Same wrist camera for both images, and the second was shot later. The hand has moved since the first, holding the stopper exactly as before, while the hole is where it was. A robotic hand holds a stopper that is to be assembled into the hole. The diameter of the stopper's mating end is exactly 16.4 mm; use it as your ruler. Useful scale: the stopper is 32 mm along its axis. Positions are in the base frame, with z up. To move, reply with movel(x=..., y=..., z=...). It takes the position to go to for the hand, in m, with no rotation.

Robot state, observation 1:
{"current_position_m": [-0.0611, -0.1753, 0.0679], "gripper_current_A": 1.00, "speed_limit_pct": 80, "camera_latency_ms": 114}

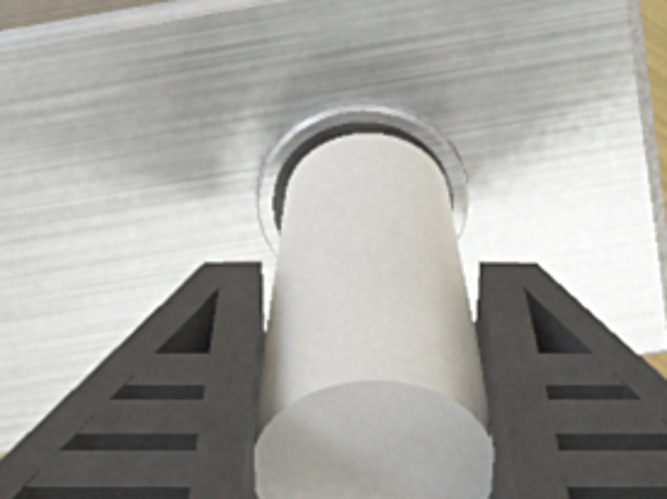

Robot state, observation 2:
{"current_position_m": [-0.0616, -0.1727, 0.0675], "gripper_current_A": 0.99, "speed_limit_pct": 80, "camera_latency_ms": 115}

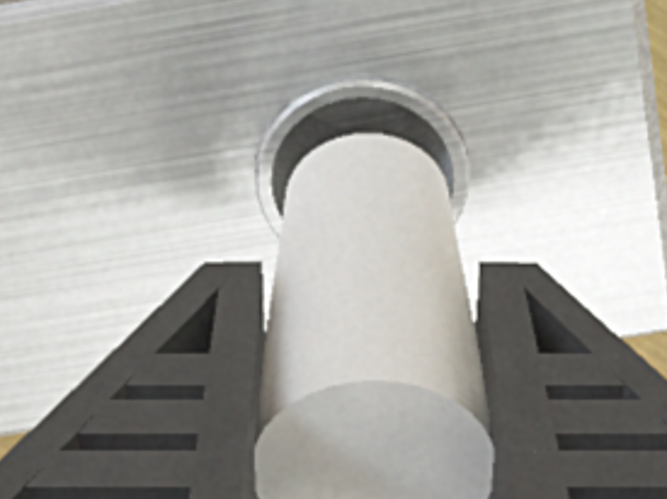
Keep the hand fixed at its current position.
movel(x=-0.0616, y=-0.1727, z=0.0675)
